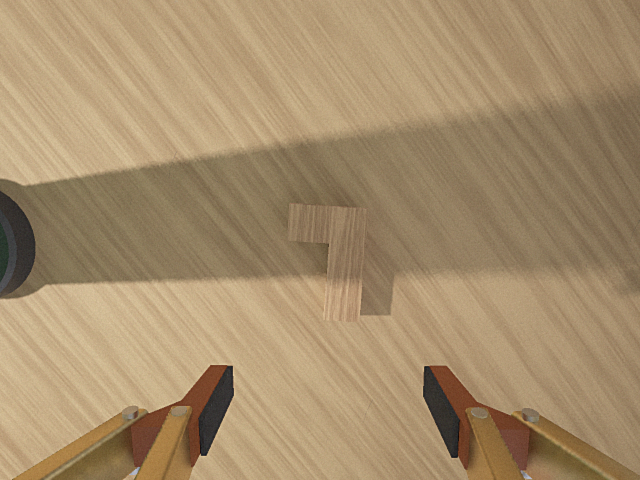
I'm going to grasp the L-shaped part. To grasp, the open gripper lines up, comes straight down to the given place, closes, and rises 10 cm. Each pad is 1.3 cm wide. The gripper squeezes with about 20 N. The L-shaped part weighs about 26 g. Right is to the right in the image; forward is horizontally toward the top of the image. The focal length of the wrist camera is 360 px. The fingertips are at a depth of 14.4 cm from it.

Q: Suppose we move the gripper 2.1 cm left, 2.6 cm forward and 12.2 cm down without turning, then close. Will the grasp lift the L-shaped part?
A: No.

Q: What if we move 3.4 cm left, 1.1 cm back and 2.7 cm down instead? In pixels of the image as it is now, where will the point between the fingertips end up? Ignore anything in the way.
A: [256, 372]

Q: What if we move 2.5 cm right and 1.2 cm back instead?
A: [389, 408]

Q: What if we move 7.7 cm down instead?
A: [327, 314]

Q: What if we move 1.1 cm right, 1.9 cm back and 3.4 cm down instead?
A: [349, 380]
